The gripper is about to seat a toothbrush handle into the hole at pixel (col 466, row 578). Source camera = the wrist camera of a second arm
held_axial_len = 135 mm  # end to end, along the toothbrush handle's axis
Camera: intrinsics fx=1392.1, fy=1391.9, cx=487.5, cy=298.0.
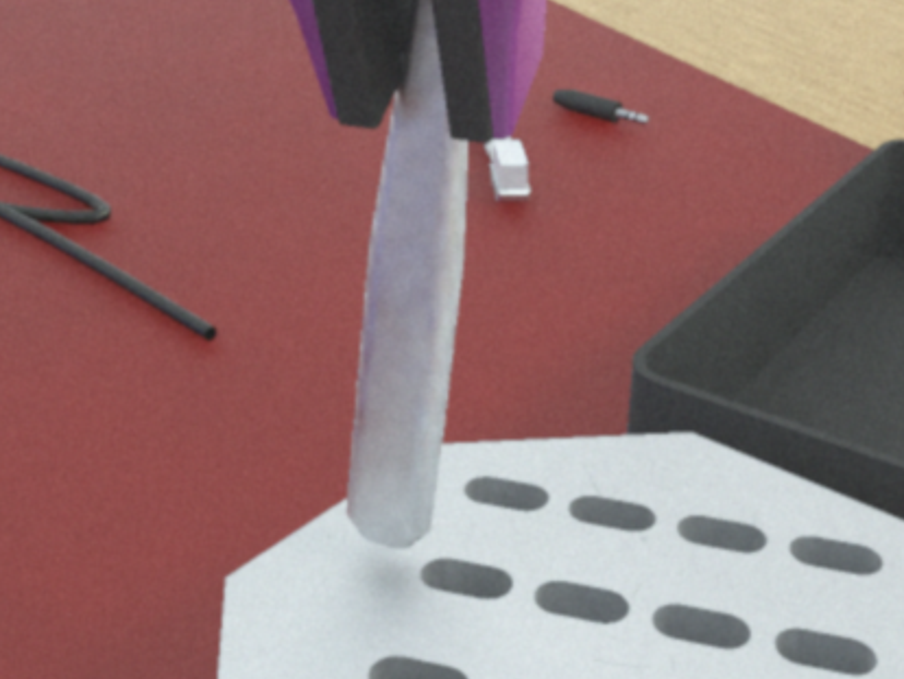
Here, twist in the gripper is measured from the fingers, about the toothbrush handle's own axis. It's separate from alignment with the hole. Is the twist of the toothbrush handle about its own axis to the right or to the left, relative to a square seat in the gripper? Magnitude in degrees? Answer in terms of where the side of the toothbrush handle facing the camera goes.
2° left

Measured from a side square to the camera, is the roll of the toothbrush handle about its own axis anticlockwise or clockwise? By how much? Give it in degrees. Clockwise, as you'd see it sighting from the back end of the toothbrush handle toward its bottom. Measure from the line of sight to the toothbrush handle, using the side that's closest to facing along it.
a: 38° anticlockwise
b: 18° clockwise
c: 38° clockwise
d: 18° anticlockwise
b
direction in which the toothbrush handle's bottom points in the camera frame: [-0.12, 0.90, 0.42]
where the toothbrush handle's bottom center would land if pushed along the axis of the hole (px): (387,555)
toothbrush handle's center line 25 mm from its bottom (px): (399,413)
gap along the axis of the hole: 4 mm

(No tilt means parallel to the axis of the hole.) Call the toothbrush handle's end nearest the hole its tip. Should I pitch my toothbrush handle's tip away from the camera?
Yes.

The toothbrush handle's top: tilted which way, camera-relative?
Away from the camera.
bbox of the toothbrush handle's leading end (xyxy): [361, 526, 412, 549]
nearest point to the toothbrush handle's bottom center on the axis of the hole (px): (466,561)
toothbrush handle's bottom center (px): (387,537)
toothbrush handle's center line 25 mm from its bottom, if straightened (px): (385,416)

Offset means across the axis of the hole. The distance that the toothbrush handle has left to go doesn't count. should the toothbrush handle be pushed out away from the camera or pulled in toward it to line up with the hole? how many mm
pulled in toward the camera, 7 mm

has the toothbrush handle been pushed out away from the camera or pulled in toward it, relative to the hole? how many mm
pushed out away from the camera, 7 mm
